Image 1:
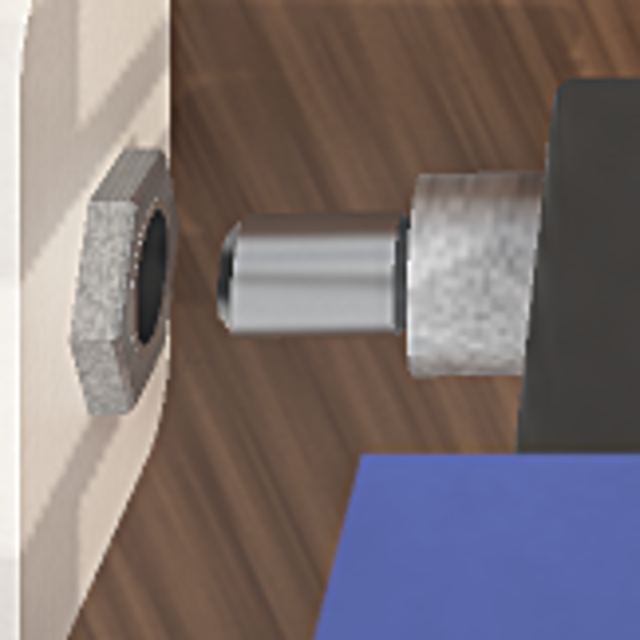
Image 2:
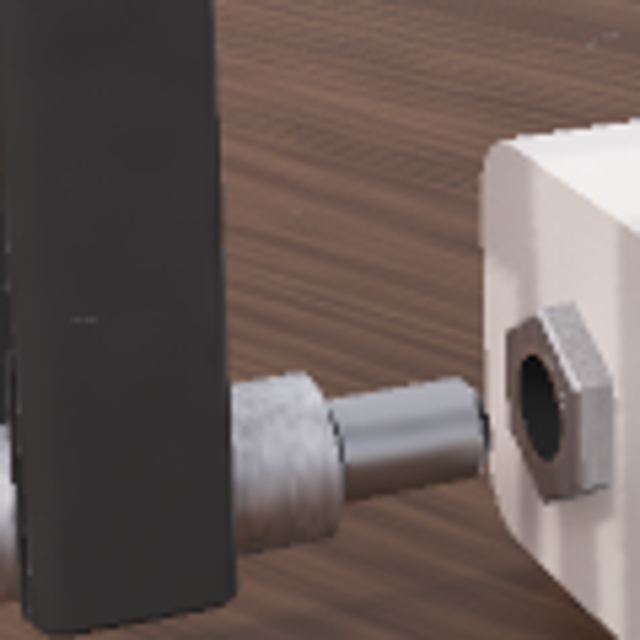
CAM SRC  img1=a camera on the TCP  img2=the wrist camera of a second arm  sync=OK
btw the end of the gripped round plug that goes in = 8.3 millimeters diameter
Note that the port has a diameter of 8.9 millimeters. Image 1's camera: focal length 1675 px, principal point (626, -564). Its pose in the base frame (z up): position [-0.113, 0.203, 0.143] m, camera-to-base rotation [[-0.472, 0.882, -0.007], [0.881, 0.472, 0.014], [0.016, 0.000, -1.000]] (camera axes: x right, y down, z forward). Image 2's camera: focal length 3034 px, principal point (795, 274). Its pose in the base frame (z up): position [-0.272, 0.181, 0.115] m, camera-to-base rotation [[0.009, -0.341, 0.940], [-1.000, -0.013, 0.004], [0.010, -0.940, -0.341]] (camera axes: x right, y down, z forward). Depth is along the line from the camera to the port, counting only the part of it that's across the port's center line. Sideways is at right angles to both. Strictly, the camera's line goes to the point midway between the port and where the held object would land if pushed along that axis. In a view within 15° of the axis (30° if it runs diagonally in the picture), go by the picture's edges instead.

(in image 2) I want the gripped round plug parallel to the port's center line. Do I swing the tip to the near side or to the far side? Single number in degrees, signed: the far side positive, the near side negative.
-1
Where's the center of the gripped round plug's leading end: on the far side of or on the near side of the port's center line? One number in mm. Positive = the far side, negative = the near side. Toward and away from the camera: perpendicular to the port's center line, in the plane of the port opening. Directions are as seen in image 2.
0.6
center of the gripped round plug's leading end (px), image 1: (226, 275)
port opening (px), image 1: (151, 276)
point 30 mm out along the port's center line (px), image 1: (561, 273)
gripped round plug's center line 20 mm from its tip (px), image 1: (498, 271)
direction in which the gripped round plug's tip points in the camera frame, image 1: [-1.00, 0.01, -0.01]
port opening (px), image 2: (539, 408)
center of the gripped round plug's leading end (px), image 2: (477, 425)
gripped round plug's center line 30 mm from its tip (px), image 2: (113, 493)
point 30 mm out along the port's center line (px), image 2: (181, 473)
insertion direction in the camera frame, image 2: [0.89, -0.15, 0.44]
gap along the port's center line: 5.3 mm
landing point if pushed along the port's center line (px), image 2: (538, 414)
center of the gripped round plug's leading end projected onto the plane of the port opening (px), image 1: (154, 276)
